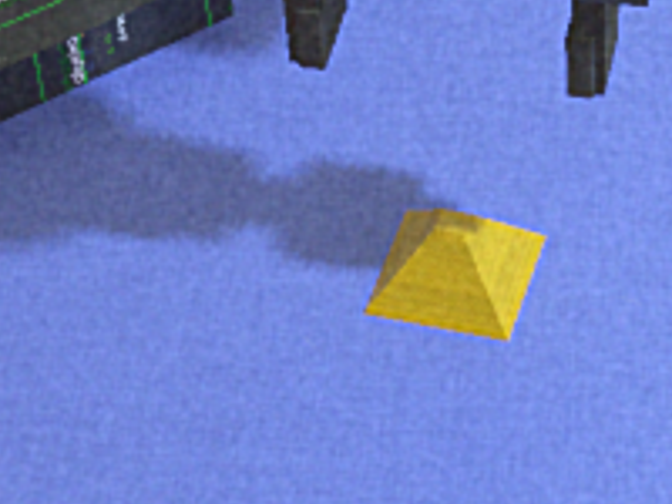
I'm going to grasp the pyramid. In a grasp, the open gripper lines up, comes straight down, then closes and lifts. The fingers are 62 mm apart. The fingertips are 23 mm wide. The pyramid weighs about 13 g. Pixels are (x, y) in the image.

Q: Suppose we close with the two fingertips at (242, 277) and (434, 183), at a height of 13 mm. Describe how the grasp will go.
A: A finger catches its edge, and pushes it aside.
